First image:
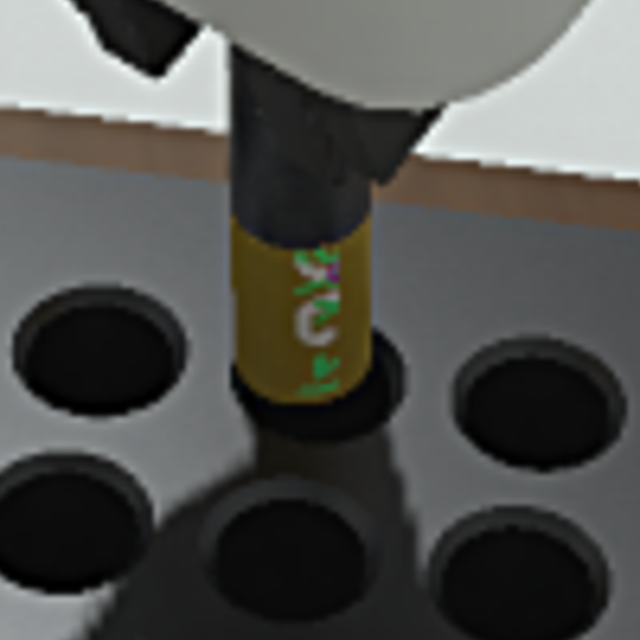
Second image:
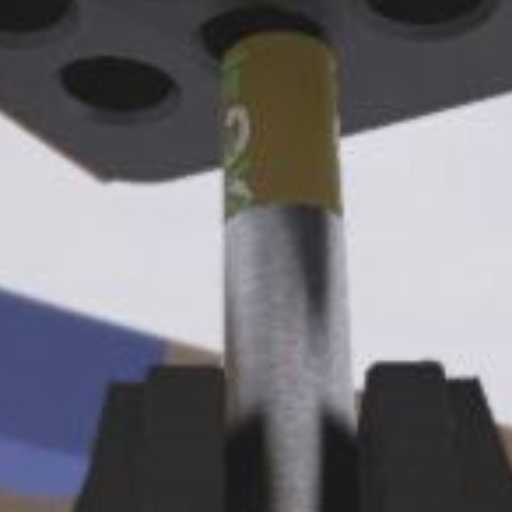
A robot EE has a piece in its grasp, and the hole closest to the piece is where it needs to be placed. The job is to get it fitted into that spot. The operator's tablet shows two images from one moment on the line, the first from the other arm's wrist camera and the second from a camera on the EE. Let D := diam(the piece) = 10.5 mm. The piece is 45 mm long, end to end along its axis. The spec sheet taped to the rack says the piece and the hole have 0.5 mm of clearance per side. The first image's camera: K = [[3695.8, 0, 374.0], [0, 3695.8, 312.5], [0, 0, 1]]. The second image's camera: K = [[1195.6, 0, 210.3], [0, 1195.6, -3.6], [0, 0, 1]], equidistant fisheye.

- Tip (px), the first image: (302,356)
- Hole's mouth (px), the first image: (318,376)
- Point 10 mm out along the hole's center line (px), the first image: (324,290)
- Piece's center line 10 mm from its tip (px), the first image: (301,267)
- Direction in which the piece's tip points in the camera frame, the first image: [-0.01, 0.67, 0.74]
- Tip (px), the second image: (277,60)
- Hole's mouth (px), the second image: (261,49)
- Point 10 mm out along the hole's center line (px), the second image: (258,142)
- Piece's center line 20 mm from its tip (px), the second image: (284,257)
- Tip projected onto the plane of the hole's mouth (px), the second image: (278,49)
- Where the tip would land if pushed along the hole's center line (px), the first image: (301,367)
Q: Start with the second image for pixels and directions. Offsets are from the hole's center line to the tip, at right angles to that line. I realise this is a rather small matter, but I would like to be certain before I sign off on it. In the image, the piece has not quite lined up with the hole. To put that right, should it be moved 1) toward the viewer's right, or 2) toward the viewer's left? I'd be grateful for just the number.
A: 2
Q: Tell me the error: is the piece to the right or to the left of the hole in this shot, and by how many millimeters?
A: To the right, 1.6 millimeters
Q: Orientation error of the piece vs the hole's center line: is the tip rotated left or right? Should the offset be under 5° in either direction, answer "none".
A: none
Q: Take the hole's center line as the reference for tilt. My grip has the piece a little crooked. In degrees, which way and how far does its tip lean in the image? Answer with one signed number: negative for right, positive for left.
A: 2°
